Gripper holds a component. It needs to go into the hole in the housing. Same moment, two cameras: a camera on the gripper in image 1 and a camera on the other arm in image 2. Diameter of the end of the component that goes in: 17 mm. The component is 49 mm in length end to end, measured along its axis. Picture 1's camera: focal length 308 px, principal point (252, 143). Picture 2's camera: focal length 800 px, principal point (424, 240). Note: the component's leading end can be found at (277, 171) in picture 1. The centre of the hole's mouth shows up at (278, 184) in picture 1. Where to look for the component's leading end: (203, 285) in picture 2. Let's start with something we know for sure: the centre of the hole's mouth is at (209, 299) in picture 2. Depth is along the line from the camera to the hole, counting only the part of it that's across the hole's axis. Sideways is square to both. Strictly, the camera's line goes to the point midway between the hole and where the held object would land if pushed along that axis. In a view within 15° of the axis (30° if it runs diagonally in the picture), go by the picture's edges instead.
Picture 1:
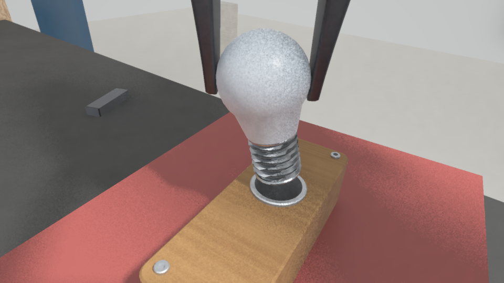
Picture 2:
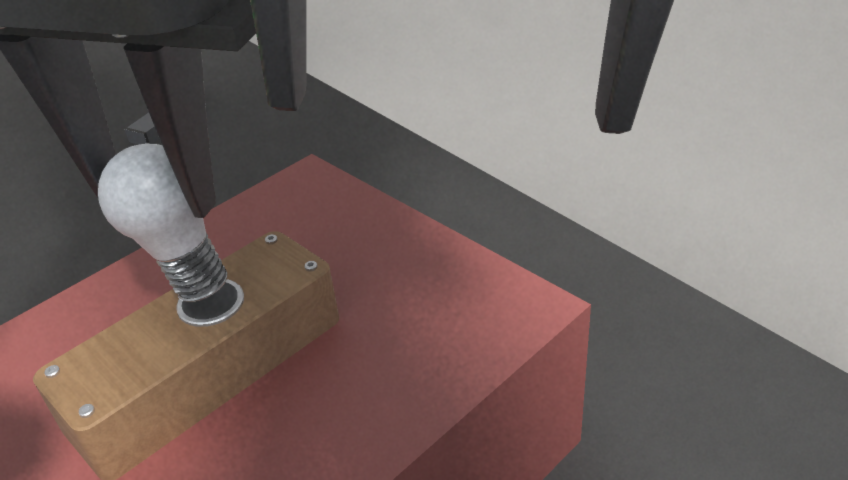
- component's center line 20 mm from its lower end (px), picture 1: (270, 122)
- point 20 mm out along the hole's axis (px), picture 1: (284, 137)
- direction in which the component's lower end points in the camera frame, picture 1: [0.17, 0.84, 0.52]
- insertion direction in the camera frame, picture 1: [-0.05, 0.84, 0.54]
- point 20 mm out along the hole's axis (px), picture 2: (193, 250)
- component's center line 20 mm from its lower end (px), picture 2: (174, 234)
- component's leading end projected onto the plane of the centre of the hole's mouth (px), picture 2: (208, 299)
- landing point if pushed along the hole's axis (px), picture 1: (276, 183)
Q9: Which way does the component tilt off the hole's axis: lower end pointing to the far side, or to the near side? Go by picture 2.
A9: near side
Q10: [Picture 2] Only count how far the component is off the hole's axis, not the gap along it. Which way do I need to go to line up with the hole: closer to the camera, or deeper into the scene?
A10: Closer to the camera.
